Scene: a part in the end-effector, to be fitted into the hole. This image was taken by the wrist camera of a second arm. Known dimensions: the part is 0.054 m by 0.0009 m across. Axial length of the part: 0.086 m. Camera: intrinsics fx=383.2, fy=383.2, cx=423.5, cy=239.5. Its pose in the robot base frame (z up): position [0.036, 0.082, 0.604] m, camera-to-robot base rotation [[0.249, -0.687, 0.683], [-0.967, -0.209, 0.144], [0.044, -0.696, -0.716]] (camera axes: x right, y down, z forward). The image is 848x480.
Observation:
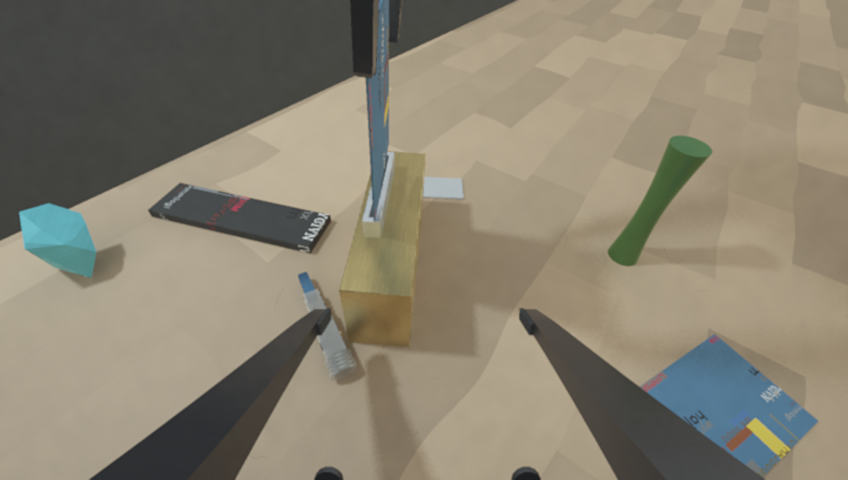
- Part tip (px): [381, 180]
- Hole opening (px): [380, 182]
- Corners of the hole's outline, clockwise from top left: [383, 153], [389, 154], [375, 217], [368, 217]
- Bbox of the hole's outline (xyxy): [368, 153, 389, 217]
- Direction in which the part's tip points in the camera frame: [-0.08, 0.54, 0.84]
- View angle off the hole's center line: 53°
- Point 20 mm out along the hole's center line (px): [378, 151]
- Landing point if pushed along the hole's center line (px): [382, 188]
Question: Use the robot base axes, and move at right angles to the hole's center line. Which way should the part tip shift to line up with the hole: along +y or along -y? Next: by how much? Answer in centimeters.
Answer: +y, 0.27 cm
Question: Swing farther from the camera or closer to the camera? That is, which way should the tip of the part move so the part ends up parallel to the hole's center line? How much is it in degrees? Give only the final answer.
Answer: Closer, 12°
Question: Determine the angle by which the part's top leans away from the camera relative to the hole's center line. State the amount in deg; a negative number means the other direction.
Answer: -12
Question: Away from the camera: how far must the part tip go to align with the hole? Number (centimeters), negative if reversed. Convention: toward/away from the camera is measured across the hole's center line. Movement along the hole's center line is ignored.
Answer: 0.52
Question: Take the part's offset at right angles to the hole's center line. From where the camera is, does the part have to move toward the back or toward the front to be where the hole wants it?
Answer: back
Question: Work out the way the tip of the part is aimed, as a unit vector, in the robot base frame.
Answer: [0.18, 0.08, -0.98]
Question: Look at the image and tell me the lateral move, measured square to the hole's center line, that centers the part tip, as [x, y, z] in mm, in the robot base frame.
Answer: [4.5, 2.7, 0.0]
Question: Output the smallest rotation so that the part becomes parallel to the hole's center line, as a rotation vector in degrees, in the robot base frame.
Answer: [-5, 11, 0]
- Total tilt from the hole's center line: 12°
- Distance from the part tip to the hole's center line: 0.53 cm
